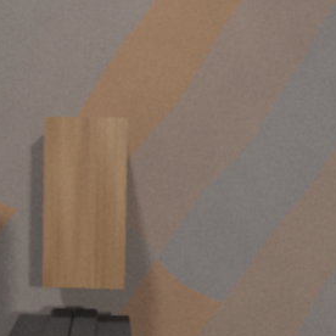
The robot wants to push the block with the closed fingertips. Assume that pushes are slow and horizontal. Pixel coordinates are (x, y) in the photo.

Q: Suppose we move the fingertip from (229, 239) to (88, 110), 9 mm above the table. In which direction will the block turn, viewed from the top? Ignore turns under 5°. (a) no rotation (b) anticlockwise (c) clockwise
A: b
